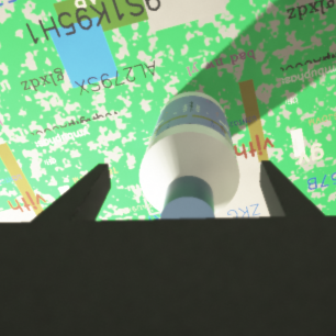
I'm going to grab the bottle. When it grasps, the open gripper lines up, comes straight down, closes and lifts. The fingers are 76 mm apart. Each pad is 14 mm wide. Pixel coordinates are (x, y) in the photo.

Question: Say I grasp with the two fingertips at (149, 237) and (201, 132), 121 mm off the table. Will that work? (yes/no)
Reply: yes
